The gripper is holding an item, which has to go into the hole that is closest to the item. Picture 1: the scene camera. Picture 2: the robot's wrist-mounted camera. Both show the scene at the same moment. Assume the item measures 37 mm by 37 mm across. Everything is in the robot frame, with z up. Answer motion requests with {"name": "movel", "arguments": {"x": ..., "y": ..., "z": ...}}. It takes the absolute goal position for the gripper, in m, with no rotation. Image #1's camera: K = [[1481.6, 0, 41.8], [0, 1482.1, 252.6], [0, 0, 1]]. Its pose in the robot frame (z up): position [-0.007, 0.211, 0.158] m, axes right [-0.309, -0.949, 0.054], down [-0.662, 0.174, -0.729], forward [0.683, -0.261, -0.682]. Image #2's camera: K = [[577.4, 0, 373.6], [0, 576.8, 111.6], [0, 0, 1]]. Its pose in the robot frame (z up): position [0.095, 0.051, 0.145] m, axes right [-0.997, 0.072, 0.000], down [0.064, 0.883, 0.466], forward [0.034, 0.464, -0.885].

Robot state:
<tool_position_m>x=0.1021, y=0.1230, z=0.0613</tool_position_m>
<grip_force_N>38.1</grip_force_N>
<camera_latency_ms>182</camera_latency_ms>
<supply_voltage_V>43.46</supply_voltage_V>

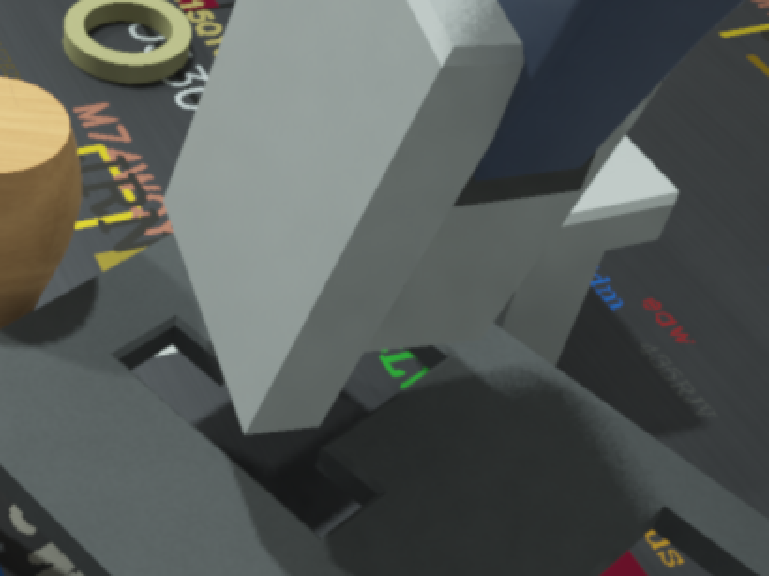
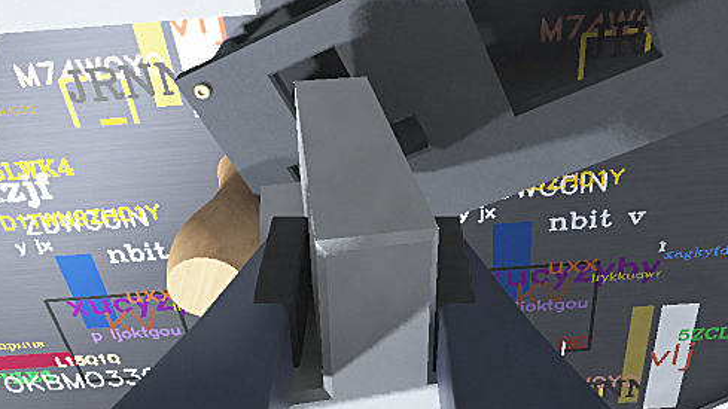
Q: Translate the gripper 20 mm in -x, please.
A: {"name": "movel", "arguments": {"x": 0.0821, "y": 0.1230, "z": 0.0613}}
